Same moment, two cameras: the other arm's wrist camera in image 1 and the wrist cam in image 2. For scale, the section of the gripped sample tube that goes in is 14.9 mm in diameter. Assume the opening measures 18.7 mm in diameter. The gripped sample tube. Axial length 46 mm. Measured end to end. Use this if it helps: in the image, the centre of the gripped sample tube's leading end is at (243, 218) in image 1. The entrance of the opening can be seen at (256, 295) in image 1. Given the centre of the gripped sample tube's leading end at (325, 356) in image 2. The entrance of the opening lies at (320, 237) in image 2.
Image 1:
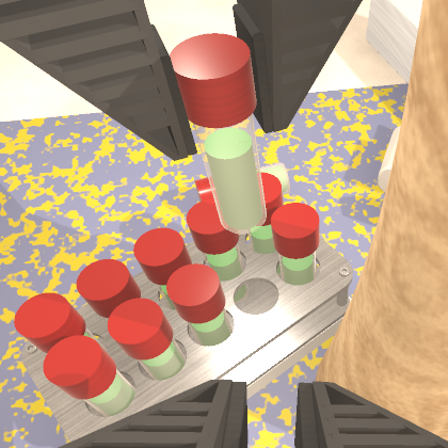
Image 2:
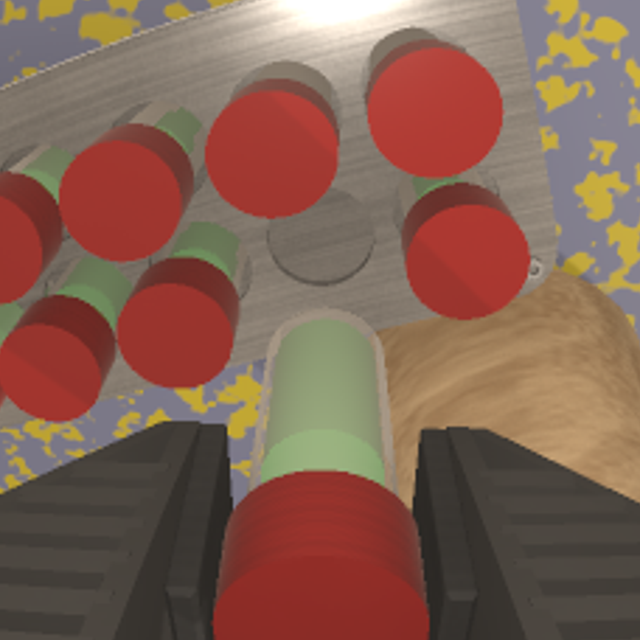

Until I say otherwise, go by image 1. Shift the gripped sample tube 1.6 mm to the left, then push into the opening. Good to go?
Yes. It's already straight, so go ahead.
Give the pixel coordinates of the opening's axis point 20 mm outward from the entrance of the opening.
(248, 261)
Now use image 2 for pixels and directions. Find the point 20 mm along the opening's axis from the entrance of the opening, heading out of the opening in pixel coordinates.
(317, 284)
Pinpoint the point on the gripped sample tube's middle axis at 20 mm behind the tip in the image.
(323, 449)
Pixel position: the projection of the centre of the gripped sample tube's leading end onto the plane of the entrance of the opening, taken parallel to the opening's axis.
(329, 242)
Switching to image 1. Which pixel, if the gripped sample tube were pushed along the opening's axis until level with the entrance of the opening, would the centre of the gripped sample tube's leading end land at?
(260, 296)
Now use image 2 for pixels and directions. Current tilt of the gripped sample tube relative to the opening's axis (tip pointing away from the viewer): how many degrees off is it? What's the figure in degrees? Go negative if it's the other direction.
0
